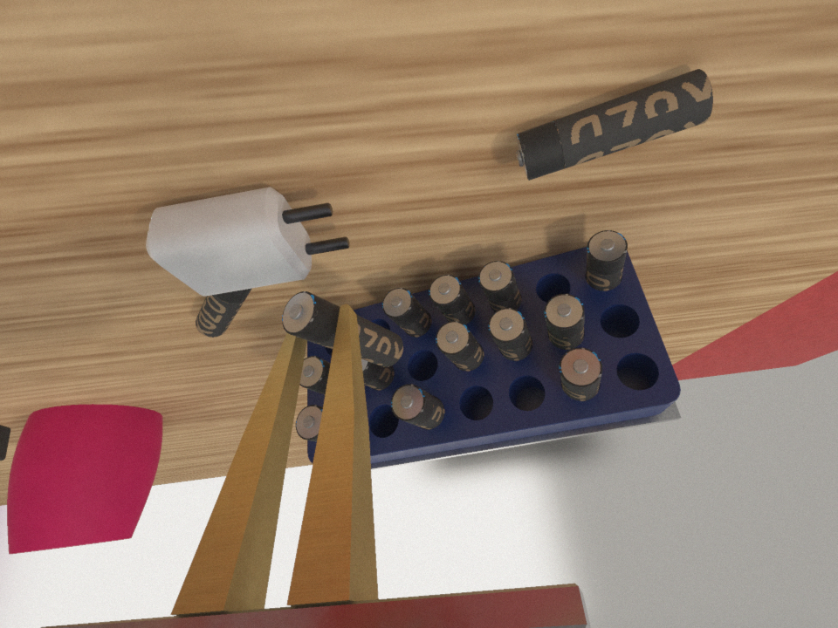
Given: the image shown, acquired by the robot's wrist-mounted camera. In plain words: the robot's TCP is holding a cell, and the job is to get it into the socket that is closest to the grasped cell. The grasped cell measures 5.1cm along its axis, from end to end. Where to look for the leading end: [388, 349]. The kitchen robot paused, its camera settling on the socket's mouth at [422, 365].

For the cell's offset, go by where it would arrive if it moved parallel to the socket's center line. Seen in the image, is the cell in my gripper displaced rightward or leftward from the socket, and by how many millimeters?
Leftward, 4 mm
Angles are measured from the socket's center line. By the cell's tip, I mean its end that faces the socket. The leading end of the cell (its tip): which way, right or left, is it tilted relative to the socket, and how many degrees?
Right, 11°
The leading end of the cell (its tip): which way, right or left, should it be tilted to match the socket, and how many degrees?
Left, 11°
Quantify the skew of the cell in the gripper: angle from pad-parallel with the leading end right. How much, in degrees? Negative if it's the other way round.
11
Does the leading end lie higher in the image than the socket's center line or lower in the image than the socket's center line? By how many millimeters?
1 mm lower
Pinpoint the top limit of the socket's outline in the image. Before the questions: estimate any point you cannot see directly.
[422, 349]
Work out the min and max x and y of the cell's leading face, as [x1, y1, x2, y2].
[374, 332, 403, 366]
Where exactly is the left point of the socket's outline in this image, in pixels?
[407, 366]
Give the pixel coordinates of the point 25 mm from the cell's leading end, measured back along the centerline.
[349, 333]
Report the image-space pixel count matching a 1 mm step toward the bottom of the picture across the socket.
2.1
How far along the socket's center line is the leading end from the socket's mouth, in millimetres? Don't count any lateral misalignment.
29 mm
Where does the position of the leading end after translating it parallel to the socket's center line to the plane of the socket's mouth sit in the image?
[413, 367]
